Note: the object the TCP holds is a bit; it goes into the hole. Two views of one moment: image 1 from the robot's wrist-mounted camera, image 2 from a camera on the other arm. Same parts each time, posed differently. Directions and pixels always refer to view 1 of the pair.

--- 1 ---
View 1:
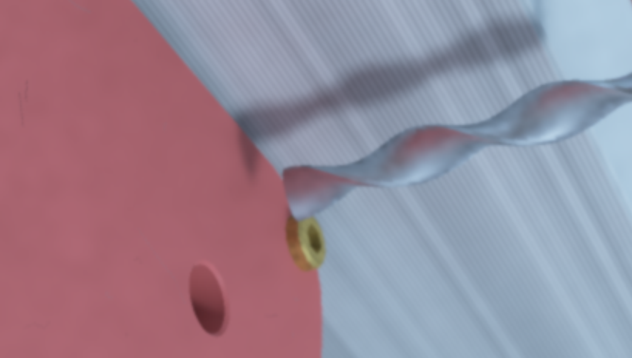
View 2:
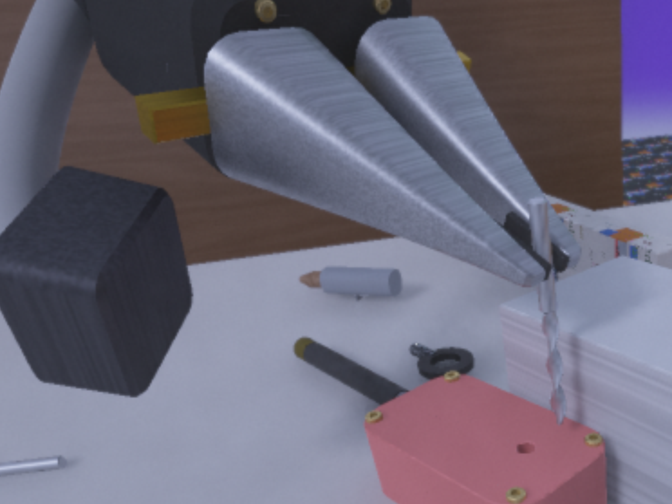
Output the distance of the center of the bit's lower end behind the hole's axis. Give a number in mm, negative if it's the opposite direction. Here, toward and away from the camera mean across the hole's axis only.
9.7

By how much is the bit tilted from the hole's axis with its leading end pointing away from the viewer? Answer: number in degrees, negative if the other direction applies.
1

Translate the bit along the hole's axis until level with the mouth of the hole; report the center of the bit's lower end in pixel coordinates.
(242, 209)

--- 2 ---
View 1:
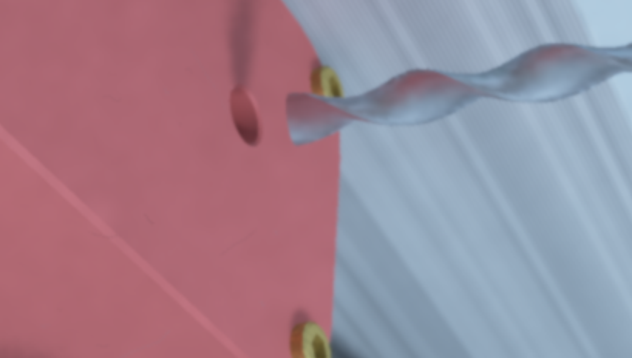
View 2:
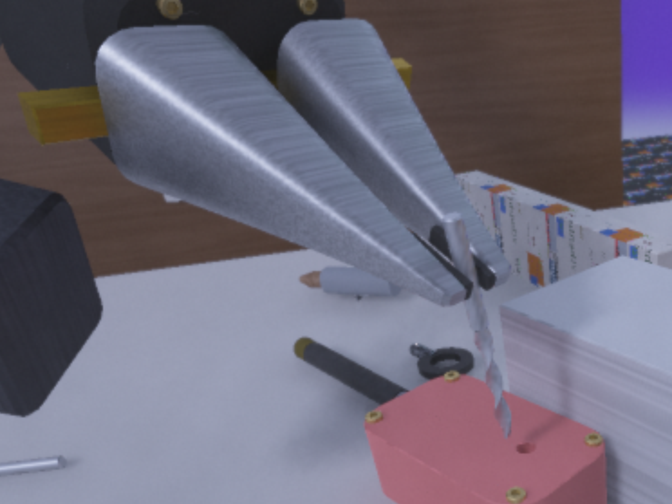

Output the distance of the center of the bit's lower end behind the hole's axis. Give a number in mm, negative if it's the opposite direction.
-4.6

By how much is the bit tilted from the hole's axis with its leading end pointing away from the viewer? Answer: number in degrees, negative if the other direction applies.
5

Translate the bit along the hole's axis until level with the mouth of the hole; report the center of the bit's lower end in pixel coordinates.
(229, 137)

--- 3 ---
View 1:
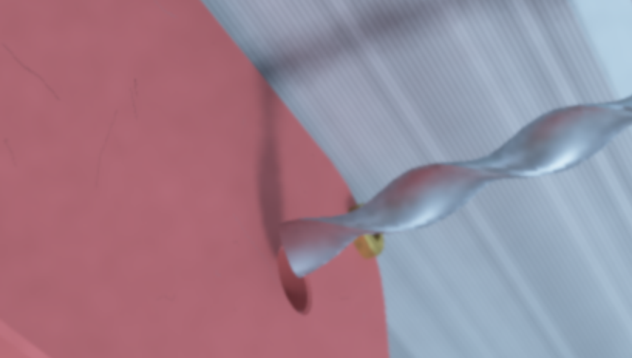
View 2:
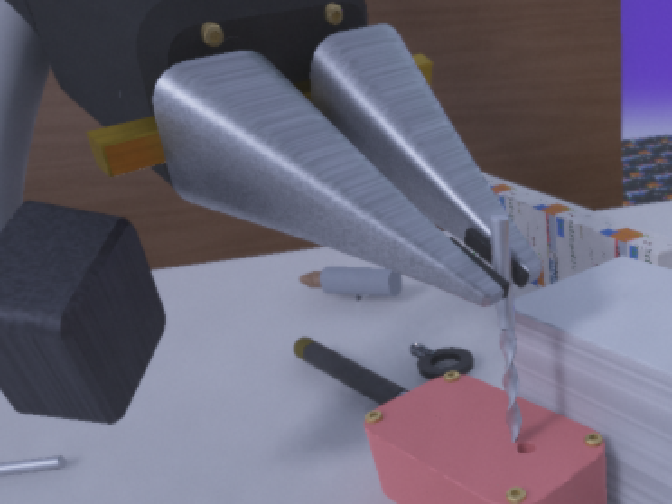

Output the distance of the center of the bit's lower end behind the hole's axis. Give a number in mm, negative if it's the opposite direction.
-3.3

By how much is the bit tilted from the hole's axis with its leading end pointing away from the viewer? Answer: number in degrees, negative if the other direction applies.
-2

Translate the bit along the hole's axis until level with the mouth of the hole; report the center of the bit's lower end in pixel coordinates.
(271, 257)
